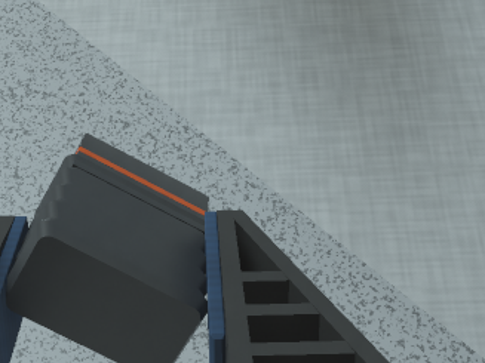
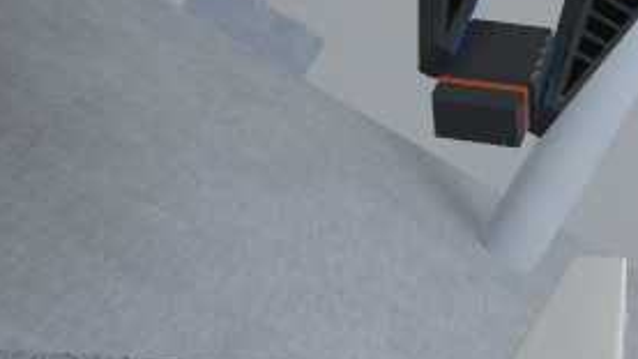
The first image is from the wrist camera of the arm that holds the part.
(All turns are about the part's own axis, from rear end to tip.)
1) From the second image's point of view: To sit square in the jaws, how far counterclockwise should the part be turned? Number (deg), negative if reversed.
-30
